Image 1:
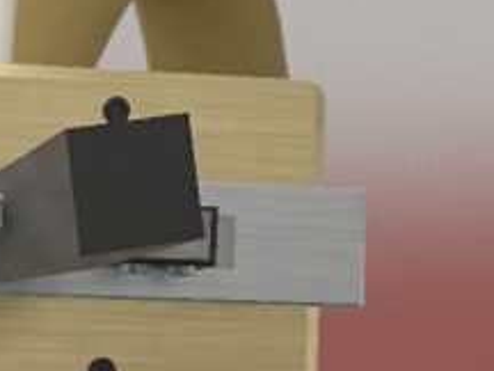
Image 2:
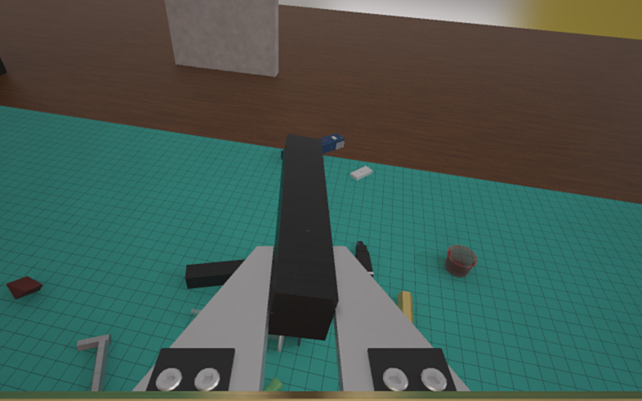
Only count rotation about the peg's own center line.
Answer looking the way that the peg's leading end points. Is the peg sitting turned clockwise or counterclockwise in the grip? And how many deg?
10° clockwise

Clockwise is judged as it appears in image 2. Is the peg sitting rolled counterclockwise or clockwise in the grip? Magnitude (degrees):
10° clockwise

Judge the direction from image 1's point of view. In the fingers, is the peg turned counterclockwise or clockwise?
Counterclockwise
